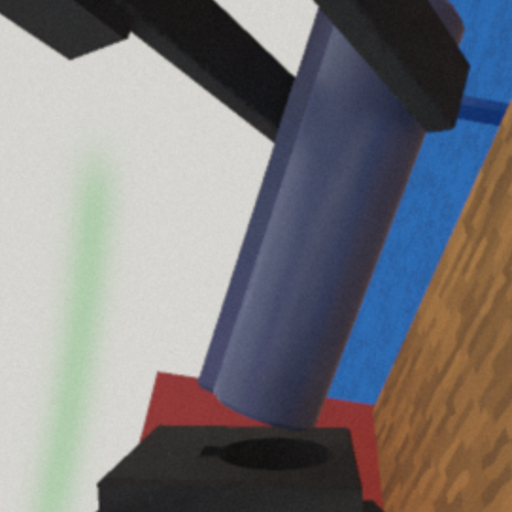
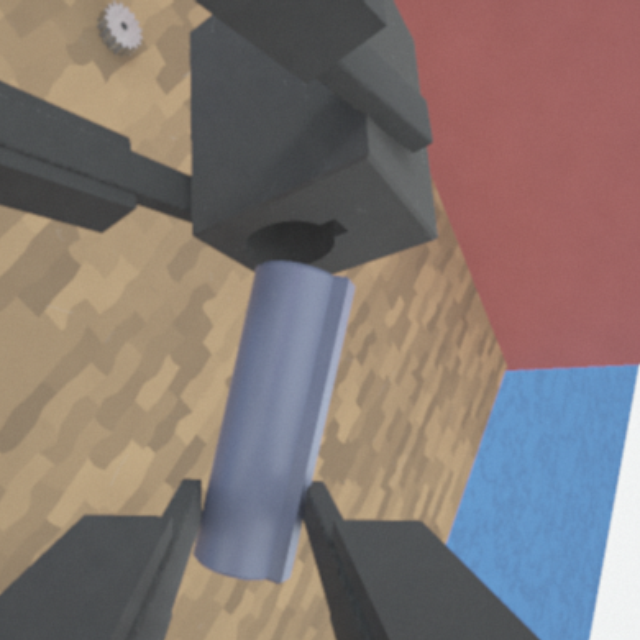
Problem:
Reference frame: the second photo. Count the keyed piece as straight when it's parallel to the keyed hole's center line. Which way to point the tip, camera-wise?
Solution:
Away from the camera.

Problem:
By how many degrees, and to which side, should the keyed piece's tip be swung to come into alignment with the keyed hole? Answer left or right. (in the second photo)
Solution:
16 degrees, left

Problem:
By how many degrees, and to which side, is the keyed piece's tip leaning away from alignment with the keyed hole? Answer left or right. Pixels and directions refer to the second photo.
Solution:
16 degrees, right

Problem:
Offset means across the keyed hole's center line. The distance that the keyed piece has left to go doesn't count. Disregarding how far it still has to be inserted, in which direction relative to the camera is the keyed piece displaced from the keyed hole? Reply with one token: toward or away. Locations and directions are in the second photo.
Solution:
toward

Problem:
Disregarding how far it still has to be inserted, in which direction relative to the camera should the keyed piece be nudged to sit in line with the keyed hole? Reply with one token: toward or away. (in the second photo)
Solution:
away

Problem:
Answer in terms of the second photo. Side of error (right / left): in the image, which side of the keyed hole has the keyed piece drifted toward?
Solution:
Right
